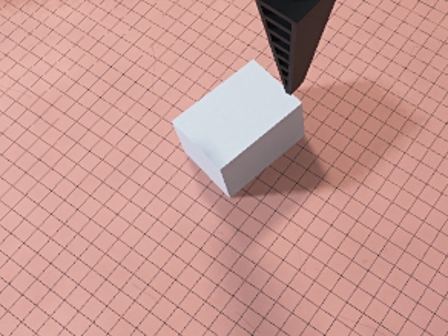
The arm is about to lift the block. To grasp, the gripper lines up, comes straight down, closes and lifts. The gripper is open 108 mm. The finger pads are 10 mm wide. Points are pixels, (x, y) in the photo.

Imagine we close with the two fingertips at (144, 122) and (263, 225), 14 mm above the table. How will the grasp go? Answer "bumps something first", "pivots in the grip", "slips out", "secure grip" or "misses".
secure grip
